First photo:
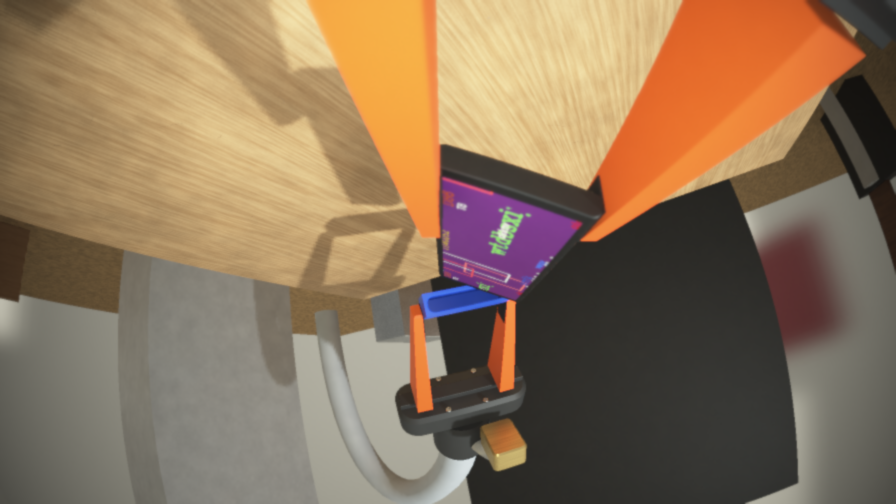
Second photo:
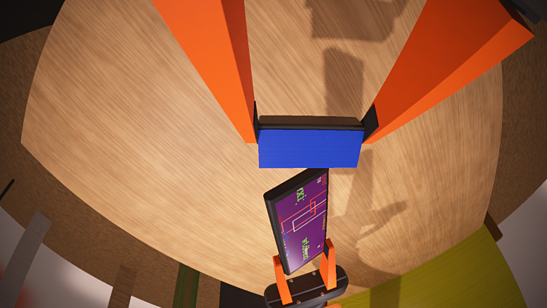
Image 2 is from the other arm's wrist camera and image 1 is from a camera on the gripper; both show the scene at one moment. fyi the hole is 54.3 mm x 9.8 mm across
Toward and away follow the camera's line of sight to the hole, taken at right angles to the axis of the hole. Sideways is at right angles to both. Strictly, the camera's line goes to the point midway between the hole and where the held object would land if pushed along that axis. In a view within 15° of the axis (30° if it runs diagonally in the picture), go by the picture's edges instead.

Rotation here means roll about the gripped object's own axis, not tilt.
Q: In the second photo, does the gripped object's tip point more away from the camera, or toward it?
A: toward
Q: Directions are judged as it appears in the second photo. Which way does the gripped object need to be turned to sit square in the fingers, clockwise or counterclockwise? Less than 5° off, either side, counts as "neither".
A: clockwise
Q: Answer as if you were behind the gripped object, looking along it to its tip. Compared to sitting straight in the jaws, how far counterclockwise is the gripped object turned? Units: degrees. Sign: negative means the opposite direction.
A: -19
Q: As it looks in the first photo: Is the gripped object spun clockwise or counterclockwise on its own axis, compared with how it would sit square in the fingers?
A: clockwise
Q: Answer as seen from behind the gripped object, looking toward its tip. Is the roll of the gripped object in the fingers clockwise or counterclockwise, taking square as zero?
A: clockwise
